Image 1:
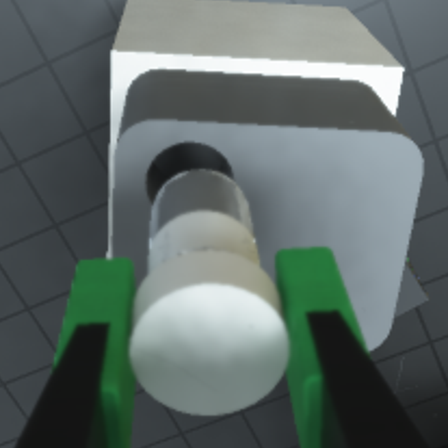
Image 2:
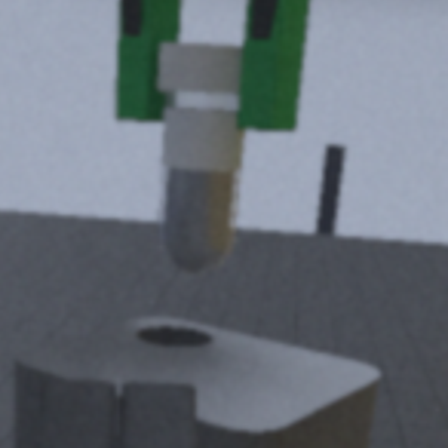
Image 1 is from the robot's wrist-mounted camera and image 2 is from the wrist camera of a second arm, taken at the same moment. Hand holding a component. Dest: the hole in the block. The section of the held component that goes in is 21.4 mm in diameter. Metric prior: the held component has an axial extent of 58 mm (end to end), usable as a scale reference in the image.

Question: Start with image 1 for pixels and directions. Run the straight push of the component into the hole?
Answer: Not yet. Move the component 2 mm left and 4 mm away from the camera. Then push it straight in.
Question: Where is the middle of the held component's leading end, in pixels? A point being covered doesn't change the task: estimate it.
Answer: [199, 197]
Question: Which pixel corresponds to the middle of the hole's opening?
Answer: [189, 183]
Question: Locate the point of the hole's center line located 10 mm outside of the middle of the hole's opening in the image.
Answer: [190, 200]
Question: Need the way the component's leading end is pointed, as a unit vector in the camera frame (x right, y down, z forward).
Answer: [-0.01, -0.42, 0.91]
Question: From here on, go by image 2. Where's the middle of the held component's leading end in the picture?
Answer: [192, 273]
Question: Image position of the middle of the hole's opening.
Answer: [174, 336]
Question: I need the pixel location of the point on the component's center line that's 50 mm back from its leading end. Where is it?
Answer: [208, 81]
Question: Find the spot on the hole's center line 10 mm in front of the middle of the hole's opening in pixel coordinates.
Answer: [176, 301]
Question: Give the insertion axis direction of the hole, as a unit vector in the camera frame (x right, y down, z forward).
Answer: [-0.05, 0.93, 0.37]
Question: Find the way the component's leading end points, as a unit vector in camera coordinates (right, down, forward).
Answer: [-0.05, 0.93, 0.37]
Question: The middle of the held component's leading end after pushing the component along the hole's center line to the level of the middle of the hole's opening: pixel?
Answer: [188, 334]
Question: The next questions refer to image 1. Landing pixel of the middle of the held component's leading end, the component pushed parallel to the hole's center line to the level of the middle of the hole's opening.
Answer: [197, 167]
